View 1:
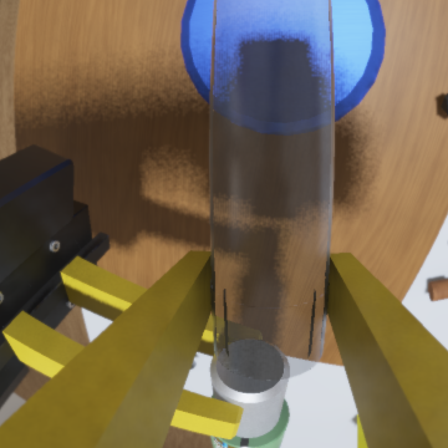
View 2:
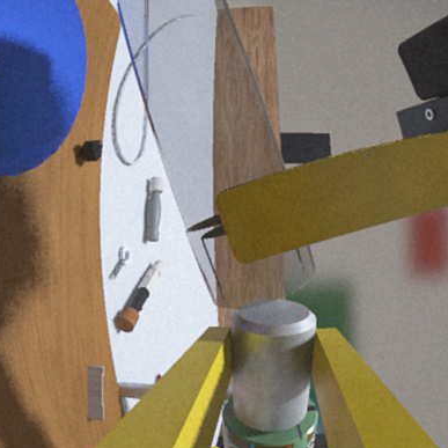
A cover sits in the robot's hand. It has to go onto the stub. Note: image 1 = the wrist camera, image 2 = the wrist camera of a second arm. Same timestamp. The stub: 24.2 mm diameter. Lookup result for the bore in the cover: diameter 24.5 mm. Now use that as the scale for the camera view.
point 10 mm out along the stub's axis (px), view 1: (251, 346)

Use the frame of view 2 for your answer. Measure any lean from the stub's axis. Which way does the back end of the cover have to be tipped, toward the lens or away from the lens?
Away from the lens

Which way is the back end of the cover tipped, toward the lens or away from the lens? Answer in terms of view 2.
Toward the lens
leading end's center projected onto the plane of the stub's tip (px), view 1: (267, 359)

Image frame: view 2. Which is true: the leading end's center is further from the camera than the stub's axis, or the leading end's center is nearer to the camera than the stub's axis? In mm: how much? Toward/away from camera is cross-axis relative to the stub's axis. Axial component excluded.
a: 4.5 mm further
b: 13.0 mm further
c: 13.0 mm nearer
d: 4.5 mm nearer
a

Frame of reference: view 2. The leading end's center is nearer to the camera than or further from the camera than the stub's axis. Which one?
further
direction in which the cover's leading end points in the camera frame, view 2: [0.30, 0.90, 0.33]
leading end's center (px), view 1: (268, 346)
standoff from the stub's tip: 6.9 mm
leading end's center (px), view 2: (263, 282)
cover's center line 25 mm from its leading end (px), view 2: (235, 198)
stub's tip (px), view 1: (250, 365)
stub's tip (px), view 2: (273, 310)
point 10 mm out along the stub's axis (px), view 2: (274, 275)
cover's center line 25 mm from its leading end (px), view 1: (270, 267)

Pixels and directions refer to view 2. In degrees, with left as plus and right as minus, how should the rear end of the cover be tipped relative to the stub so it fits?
-18°
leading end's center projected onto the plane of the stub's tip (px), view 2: (262, 304)

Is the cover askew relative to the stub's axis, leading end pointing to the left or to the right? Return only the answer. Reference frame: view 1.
right

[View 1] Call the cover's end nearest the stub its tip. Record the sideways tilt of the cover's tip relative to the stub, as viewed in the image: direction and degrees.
Right, 3°
